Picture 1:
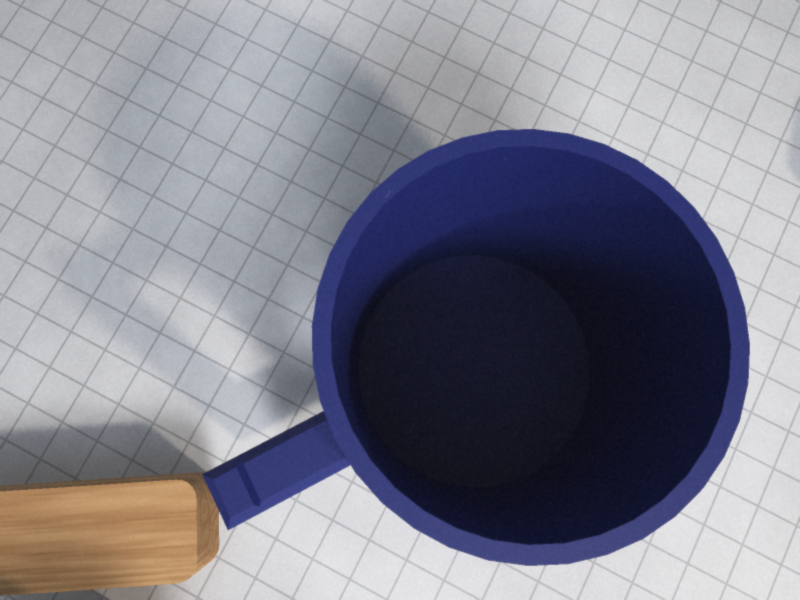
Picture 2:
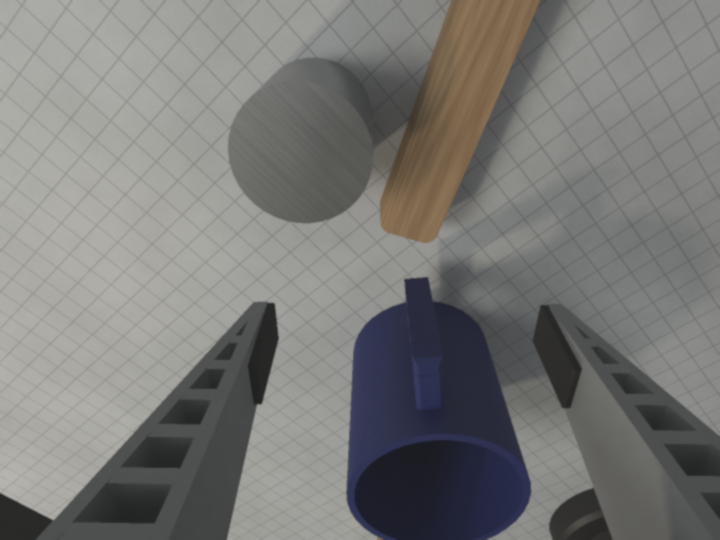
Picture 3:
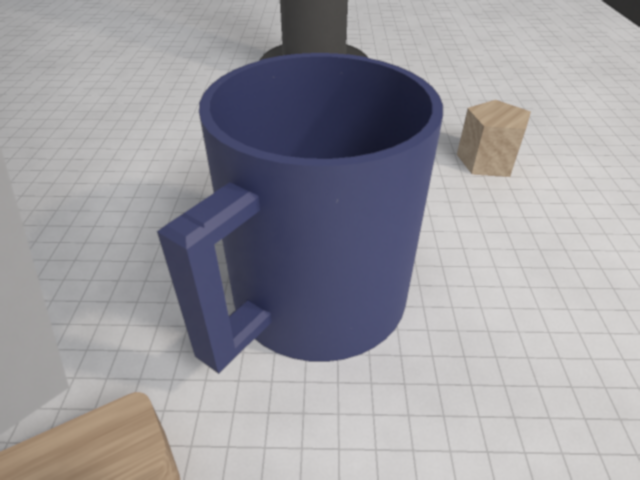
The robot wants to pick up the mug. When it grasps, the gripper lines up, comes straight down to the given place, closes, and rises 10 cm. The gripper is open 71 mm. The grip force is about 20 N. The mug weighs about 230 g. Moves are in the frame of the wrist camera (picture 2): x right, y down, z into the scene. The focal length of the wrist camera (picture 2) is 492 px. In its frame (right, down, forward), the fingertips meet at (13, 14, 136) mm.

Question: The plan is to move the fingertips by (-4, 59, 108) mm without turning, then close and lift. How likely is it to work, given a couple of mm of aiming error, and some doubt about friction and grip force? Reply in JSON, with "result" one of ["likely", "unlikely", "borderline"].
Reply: {"result": "likely"}

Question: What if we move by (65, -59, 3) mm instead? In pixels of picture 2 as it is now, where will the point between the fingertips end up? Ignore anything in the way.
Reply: (635, 109)

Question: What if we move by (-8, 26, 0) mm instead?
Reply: (376, 415)

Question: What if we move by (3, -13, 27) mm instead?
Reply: (408, 273)

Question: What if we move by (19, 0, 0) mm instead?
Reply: (475, 321)
